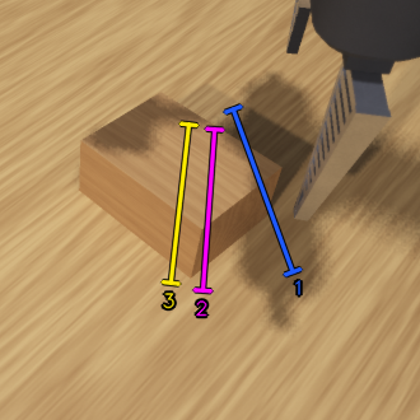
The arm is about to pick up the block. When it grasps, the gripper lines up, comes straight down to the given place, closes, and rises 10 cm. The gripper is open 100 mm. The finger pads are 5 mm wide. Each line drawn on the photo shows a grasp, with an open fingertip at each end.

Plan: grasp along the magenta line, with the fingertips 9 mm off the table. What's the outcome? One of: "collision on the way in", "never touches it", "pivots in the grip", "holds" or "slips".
slips
